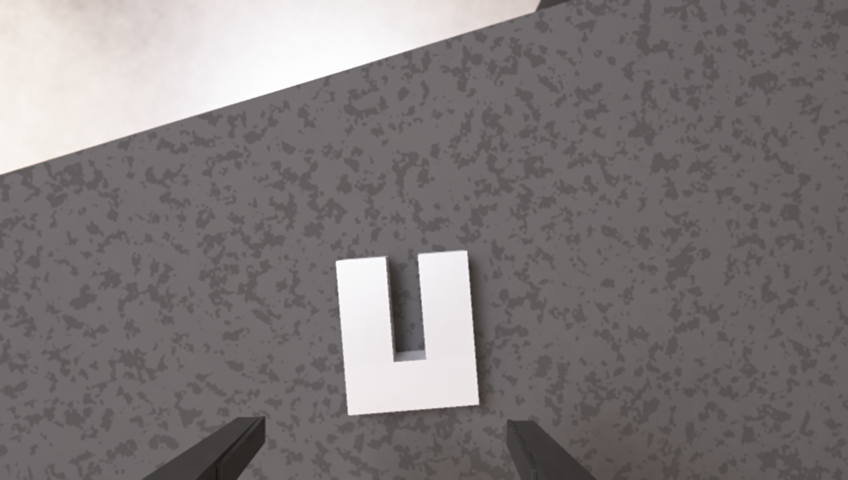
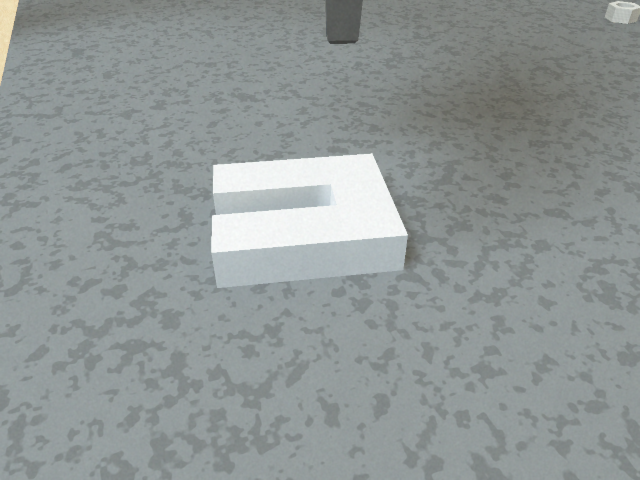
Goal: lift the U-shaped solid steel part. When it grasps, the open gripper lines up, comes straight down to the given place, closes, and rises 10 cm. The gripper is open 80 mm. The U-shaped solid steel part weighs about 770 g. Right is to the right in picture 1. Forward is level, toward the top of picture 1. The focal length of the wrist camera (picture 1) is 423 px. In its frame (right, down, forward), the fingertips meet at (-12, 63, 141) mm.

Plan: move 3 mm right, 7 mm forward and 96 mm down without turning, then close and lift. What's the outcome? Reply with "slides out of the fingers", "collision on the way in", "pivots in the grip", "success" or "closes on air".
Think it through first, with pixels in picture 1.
Open fingertips: (334, 339) and (477, 342)
Their height above the table: 13 mm
Way in: clear.
The fingers overlap it by 7 mm from their tips.
Width at the pads: 71 mm
Once gripped, the pads press on it about 5° from head-on.
Weight: about 770 g
Center of mass: (408, 333), 4 mm horizontally from the middle of where it's gripped
The pads can hold that.
Answer: success

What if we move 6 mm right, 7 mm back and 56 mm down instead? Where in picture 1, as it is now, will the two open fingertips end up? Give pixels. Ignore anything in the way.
(323, 389) and (494, 391)

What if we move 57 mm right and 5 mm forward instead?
(439, 413) and (677, 416)

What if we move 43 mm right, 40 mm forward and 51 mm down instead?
(401, 290) and (578, 293)

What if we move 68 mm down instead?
(316, 367) and (478, 369)

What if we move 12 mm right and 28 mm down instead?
(322, 397) and (523, 400)

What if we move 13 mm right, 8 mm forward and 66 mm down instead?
(342, 351) and (505, 354)

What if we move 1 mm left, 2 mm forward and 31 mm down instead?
(291, 389) and (489, 392)
